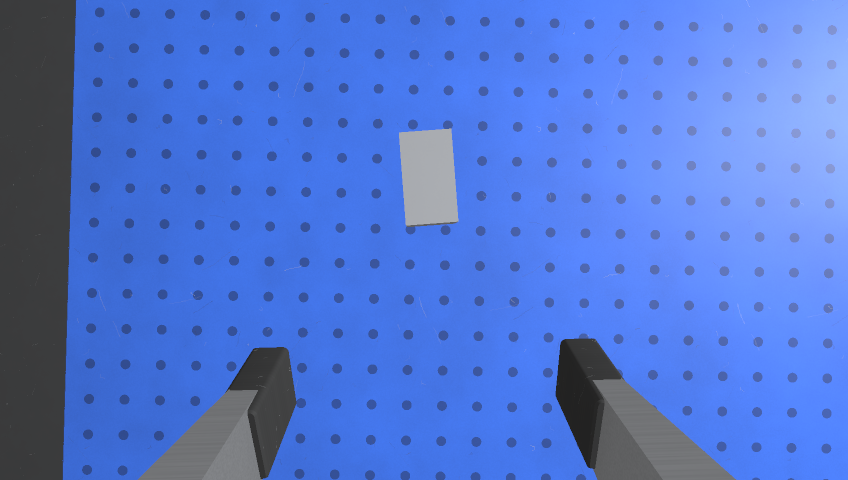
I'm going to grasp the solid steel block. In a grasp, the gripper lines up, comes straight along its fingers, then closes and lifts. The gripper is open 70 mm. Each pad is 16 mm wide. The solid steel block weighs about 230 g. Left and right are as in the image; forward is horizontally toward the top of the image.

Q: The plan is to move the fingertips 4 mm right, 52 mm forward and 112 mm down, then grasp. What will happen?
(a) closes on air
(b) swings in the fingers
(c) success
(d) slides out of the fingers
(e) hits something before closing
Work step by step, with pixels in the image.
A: Open fingertips: [365, 212] and [497, 208]
Their height above the table: 15 mm
Way in: clear.
The fingers overlap it by 10 mm from their tips.
Width at the pads: 27 mm
Once gripped, the pads press on it head-on.
Weight: about 230 g
Center of mass: [428, 180]
The pads can hold that.
Answer: c
